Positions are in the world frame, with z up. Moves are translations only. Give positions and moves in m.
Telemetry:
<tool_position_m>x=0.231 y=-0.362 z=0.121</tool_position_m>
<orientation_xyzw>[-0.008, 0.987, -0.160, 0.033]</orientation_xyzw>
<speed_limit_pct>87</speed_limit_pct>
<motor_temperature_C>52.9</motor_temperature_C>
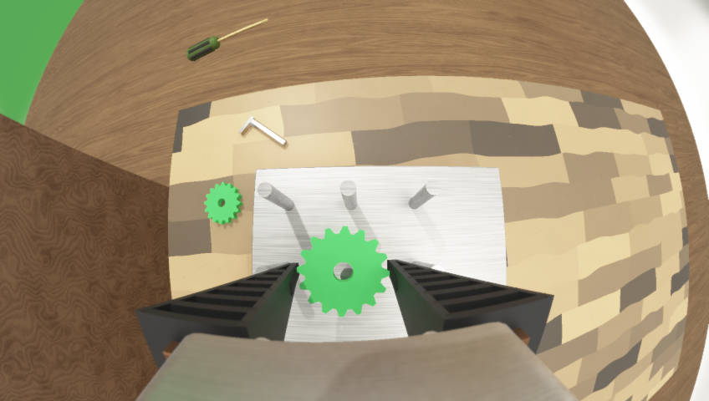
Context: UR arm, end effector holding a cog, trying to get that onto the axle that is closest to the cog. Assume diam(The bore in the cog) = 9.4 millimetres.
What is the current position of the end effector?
x=0.231 y=-0.362 z=0.121
